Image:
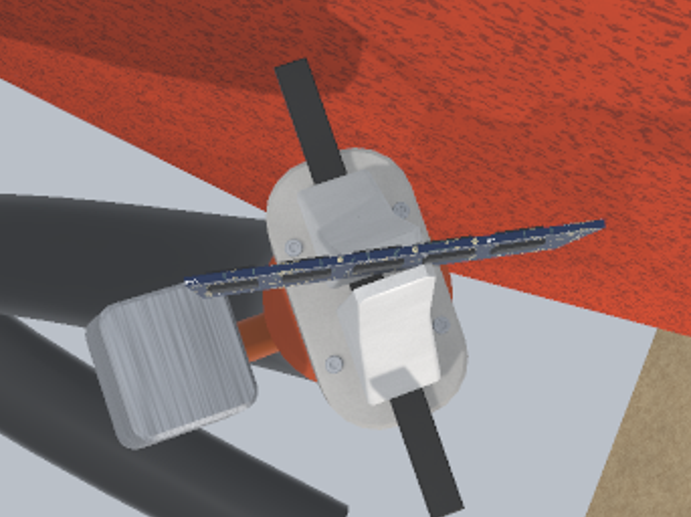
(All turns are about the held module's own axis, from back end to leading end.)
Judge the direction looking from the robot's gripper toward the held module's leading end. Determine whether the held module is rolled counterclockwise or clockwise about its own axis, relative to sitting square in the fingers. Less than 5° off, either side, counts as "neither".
Counterclockwise
